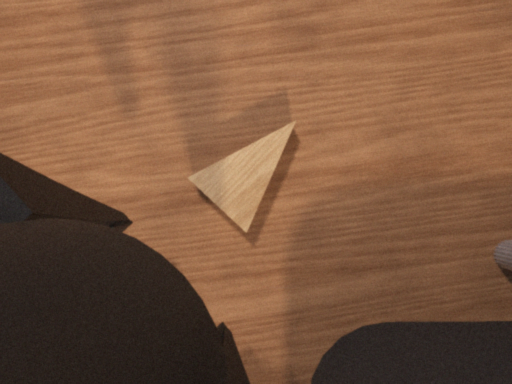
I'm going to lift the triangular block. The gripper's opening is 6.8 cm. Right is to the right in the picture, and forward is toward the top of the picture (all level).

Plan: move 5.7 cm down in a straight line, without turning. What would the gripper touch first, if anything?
The table
